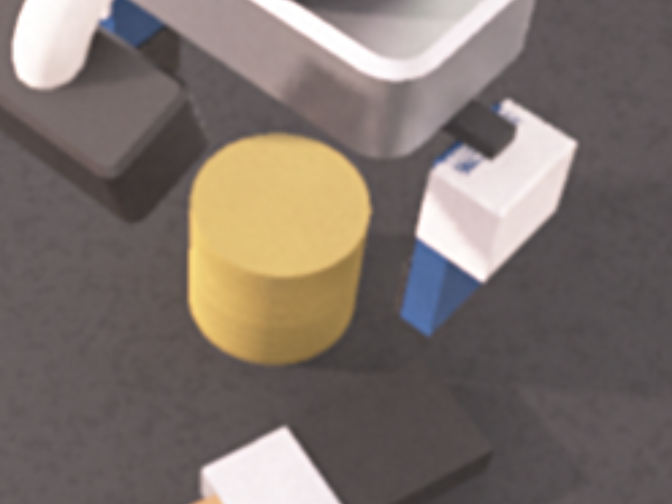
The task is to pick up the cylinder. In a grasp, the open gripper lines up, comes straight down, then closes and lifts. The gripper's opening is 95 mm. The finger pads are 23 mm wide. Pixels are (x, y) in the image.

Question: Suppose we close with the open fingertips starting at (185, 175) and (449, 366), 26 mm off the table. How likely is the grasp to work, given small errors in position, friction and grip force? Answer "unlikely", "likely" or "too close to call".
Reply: likely
